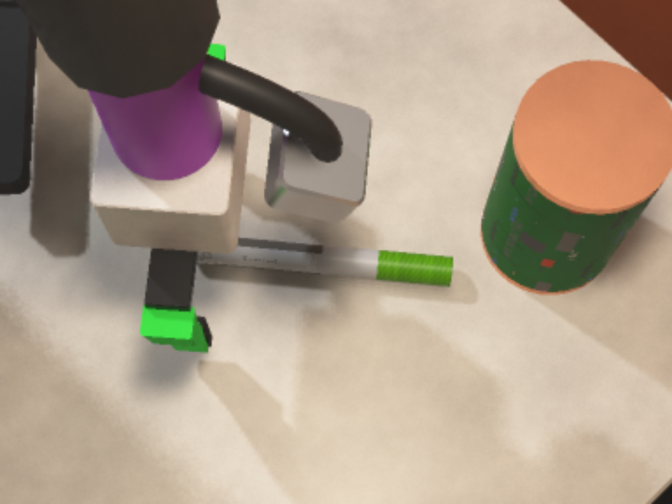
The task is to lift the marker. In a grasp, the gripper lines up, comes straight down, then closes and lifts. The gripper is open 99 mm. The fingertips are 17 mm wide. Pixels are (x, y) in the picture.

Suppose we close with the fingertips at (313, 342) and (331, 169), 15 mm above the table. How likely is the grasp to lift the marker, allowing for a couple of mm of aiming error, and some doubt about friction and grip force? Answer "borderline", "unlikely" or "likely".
unlikely
